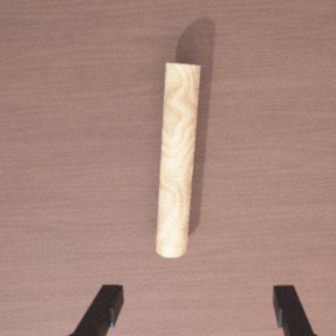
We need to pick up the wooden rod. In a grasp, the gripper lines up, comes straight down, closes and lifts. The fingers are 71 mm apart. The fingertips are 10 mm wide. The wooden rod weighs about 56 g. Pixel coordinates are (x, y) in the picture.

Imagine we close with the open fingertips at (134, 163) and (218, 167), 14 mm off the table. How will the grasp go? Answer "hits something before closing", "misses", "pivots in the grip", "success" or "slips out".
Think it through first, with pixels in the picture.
Way in: clear.
The fingers overlap it by 13 mm from their tips.
Width at the pads: 26 mm
Once gripped, the pads press on it about 5° from head-on.
Weight: about 56 g
Center of mass: (177, 162), 2 mm horizontally from the middle of where it's gripped
The pads can hold that.
Answer: success
